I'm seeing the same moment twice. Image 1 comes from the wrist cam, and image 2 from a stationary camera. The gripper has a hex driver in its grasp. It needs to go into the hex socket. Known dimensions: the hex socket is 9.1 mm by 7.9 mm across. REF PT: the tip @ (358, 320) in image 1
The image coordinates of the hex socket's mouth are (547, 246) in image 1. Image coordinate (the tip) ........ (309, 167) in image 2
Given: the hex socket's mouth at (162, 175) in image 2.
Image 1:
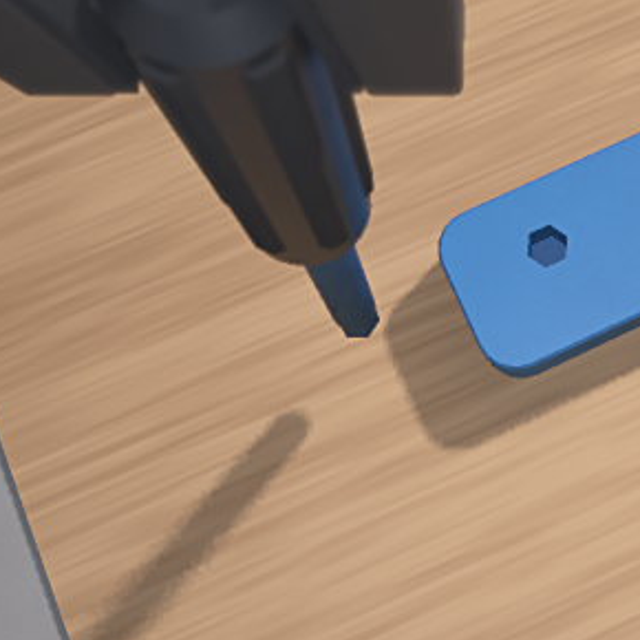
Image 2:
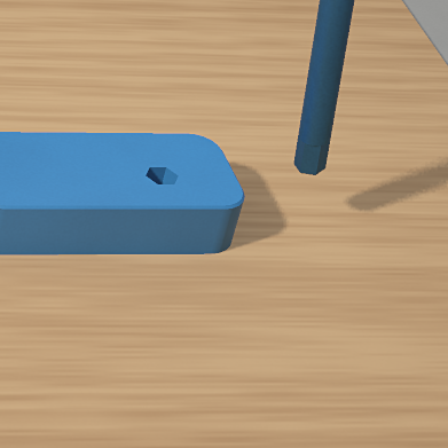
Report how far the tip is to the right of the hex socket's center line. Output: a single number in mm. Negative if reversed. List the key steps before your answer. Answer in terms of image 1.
Tip at (358, 320), hex socket at (547, 246)
Gap along the axis ≈ 3.8 mm
Pushed straight in, it lands at (362, 323)
Its miss has a component of 182.2 px to the left
Scale that way ≈ 4.97 px/mm
Offset = 182.2 / 4.97 = 36.7 mm
Final answer: -36.7

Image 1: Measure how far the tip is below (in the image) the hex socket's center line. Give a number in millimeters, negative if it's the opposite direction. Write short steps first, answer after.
Tip at (358, 320), hex socket at (547, 246)
Gap along the axis ≈ 3.8 mm
Pushed straight in, it lands at (362, 323)
Its miss has a component of 77.7 px toward the bottom of the picture
Scale that way ≈ 4.87 px/mm
Offset = 77.7 / 4.87 = 16.0 mm
Final answer: 16.0

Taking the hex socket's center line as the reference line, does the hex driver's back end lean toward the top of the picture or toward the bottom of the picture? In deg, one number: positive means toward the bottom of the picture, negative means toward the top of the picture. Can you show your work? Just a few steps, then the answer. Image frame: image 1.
Tip at (358, 320)
50 mm back along its center line: (326, 248)
If it were straight, that would be at (284, 266)
The difference has a component of 18.5 px toward the top of the picture
At about 6.41 px/mm, that's 18.5 / 6.41 = 2.9 mm
Its back end leans asin(2.9 / 50) = 3° that way, so its tip points toward the bottom of the picture
Final answer: -3

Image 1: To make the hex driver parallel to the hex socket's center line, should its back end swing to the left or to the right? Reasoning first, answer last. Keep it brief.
Tip at (358, 320)
50 mm back along its center line: (326, 248)
If it were straight, that would be at (284, 266)
The difference has a component of 39.7 px to the right
At about 6.57 px/mm, that's 39.7 / 6.57 = 6.0 mm
Its back end leans asin(6.0 / 50) = 7° that way, so its tip points to the left
Final answer: Left

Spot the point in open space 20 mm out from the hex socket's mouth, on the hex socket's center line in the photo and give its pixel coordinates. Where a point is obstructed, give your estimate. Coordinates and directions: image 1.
(541, 221)

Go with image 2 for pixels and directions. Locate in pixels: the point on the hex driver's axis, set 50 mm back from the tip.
(336, 3)

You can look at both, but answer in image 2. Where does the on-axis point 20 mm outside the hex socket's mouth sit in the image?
(178, 112)

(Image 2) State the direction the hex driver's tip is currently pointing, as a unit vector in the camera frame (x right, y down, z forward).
[0.03, 0.76, 0.65]

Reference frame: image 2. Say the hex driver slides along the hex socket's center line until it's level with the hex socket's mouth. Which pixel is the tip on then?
(305, 179)
